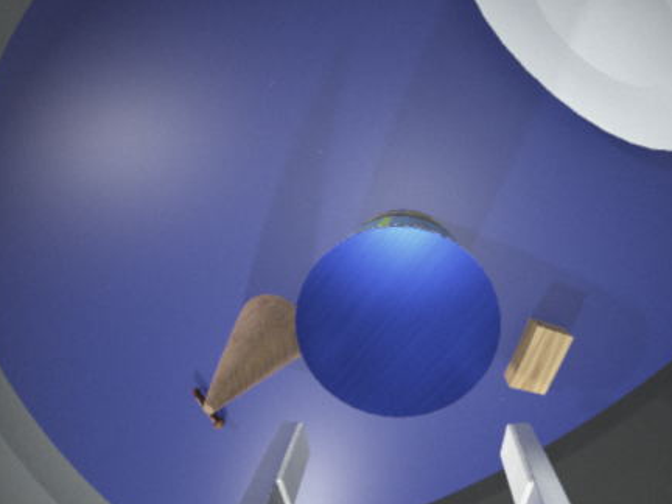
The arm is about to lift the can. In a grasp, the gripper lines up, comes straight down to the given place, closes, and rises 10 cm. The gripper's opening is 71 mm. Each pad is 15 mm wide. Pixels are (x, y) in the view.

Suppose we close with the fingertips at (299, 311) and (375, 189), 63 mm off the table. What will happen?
It slips out as the fingers close.
